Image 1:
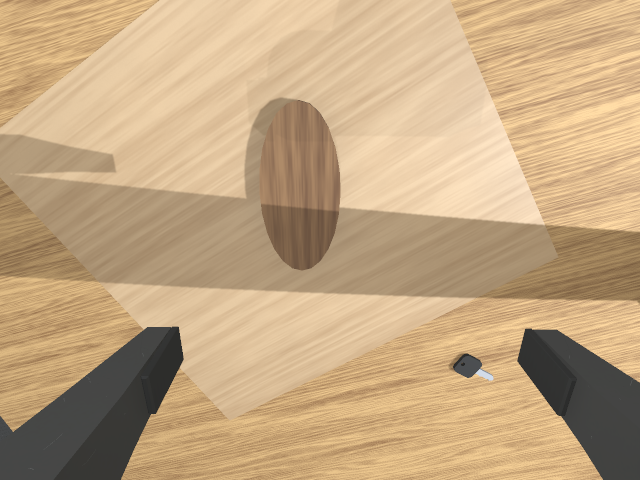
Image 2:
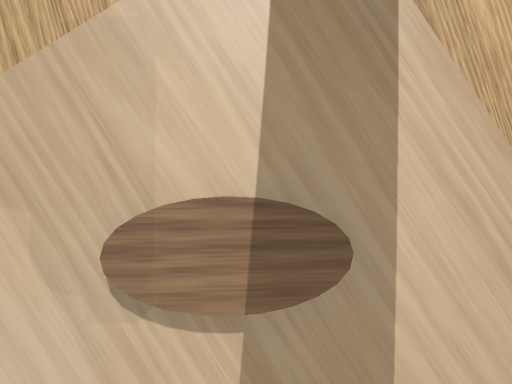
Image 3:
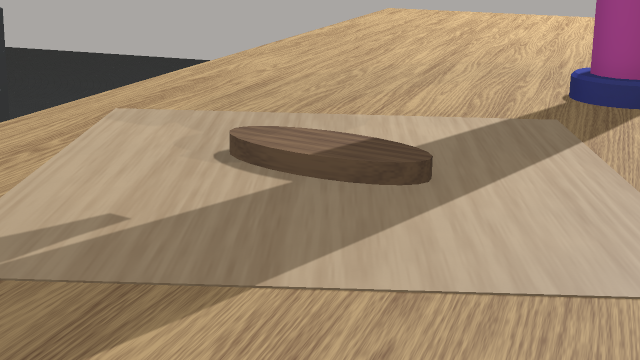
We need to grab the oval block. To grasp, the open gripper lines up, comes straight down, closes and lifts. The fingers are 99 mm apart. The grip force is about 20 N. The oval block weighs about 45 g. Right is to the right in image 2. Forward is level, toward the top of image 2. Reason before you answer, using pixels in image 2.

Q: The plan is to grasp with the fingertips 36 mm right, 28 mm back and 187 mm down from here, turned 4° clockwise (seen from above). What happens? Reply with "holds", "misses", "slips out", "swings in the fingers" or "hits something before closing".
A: Open fingertips: (288, 357) and (300, 168)
Their height above the table: 8 mm
Way in: clear.
The fingers overlap it by 5 mm from their tips.
Width at the pads: 53 mm
Once gripped, the pads press on it about 10° from head-on.
Weight: about 45 g
Center of mass: (227, 254), 35 mm horizontally from the middle of where it's gripped
The pads can hold that.
Answer: holds
